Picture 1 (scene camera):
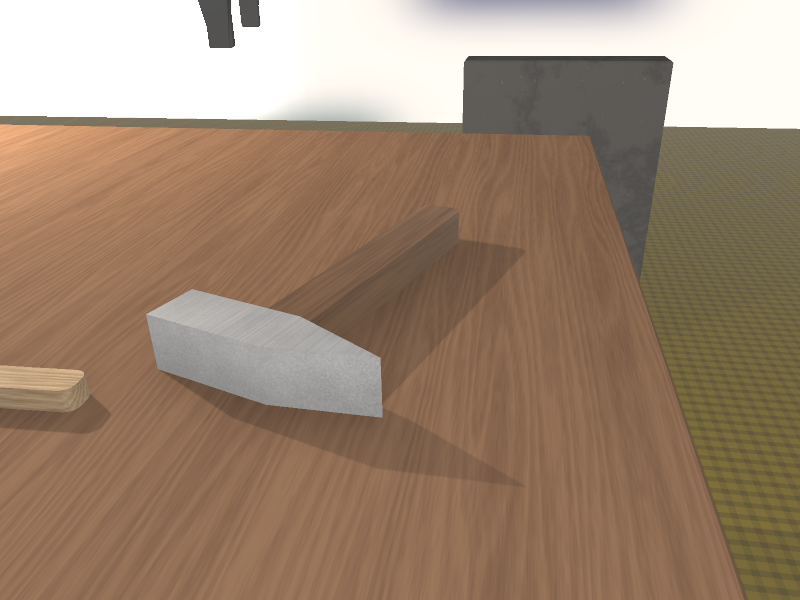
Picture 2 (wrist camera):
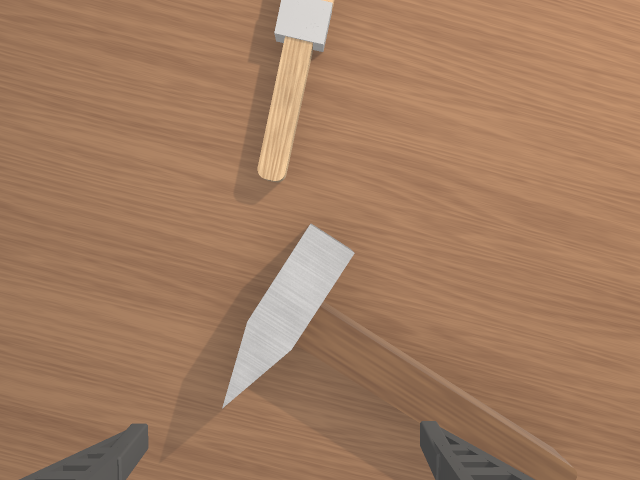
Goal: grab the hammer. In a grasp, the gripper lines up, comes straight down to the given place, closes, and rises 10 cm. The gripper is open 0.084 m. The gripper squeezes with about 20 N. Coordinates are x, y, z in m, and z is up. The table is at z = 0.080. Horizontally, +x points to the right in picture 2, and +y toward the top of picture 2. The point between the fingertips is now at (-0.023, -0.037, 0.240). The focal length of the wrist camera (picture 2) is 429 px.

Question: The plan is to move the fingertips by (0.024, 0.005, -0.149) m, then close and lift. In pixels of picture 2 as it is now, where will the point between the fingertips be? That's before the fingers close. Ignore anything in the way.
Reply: (337, 311)

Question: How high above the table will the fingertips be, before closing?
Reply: 0.011 m

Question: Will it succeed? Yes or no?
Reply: No

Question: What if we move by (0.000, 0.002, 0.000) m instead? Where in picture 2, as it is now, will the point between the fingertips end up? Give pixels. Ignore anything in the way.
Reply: (284, 429)
